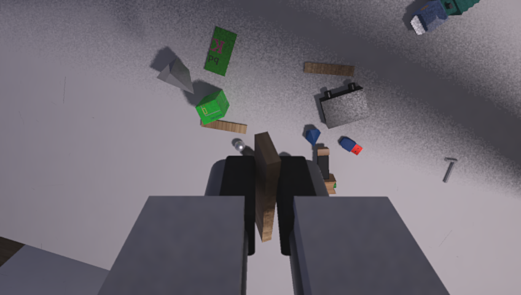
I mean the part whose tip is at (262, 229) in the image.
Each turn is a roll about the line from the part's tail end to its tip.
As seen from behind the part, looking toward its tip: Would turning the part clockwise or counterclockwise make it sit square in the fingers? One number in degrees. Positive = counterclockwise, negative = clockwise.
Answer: -17.7
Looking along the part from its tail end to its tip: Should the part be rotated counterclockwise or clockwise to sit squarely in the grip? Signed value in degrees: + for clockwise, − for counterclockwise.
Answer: 17.7
